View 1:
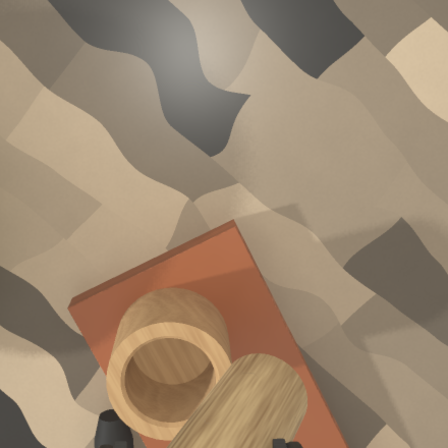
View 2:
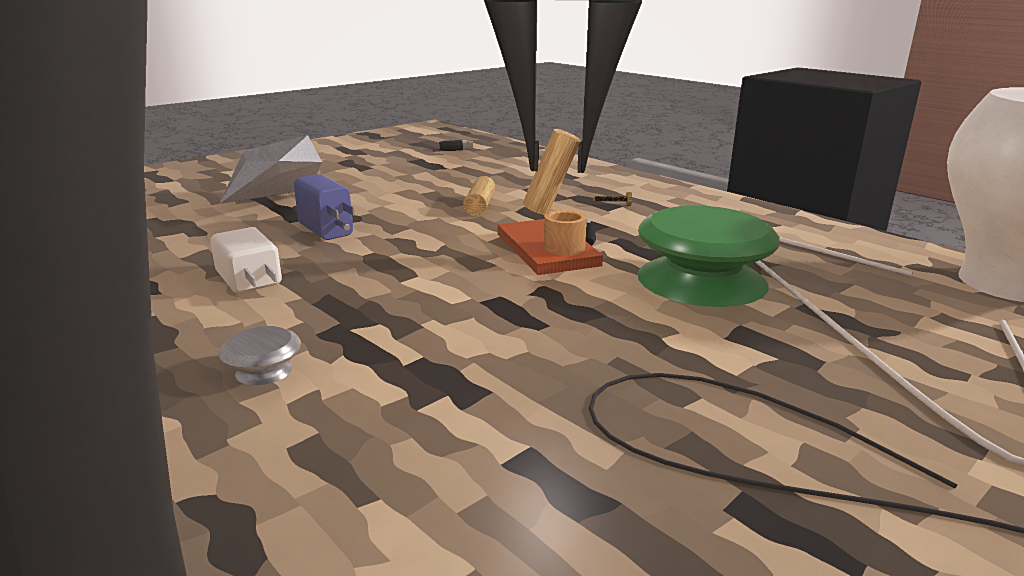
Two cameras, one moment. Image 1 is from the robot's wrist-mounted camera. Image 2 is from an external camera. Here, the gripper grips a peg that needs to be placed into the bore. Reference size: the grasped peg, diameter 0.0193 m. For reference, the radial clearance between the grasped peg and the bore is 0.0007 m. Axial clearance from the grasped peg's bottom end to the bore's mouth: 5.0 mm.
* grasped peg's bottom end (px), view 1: [264, 394]
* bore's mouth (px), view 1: [170, 382]
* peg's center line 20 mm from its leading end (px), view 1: [235, 440]
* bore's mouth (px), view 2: [565, 216]
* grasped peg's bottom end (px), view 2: [535, 207]
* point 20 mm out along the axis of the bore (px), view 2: [566, 187]
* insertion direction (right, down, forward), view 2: [0.00, 0.91, 0.41]
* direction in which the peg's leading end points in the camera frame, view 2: [-0.37, 0.83, 0.41]
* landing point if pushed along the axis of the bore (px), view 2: [535, 214]
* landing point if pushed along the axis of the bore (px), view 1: [262, 384]

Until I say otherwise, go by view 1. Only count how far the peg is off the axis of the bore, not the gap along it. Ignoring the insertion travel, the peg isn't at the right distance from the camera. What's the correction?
Bring it closer to the camera.

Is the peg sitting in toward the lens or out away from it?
out

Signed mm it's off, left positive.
-20.8 mm

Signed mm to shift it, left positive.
20.8 mm

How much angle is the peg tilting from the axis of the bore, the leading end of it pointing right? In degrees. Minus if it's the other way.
22

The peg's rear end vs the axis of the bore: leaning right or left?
left

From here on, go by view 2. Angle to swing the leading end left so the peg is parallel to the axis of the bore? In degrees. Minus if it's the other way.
-22

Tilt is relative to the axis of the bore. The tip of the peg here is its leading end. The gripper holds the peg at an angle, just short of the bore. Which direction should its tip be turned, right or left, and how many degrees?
Right, 22 degrees
